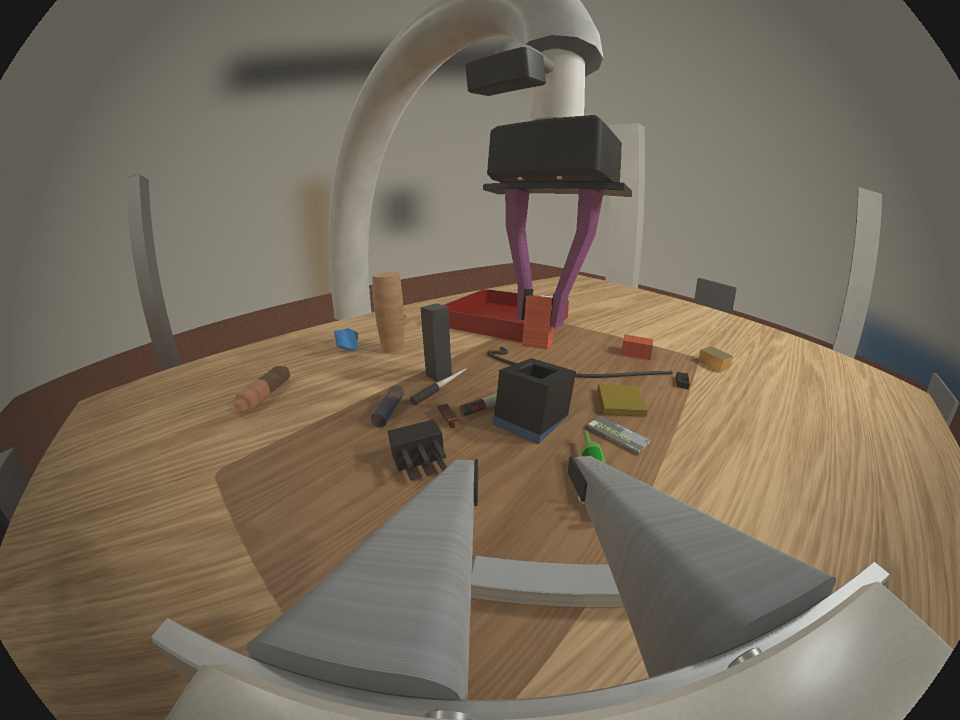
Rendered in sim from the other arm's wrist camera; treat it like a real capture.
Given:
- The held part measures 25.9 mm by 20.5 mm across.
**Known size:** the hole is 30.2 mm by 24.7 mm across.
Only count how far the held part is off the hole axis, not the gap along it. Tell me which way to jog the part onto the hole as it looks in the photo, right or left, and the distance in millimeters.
Right, 2 millimeters
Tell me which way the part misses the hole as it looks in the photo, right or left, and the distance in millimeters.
Left, 2 millimeters
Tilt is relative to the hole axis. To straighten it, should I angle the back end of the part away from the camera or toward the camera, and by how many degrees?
Toward the camera, 5 degrees
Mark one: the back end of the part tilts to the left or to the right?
left
